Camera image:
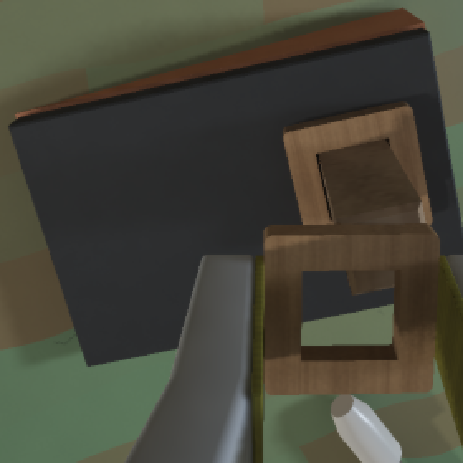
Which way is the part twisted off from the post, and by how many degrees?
Clockwise, 12.6°
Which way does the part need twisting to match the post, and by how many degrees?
Counterclockwise, 12.6°
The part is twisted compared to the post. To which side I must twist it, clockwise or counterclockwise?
Counterclockwise
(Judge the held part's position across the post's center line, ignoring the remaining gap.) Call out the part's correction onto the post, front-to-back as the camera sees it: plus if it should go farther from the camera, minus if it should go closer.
-6 mm
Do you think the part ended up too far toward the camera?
No
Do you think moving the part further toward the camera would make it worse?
No
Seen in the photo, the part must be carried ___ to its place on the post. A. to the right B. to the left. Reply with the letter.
A
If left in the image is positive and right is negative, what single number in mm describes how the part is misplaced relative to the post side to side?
+9 mm
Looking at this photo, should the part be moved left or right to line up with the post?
It should be moved right.
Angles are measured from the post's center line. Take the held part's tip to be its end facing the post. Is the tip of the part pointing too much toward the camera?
No
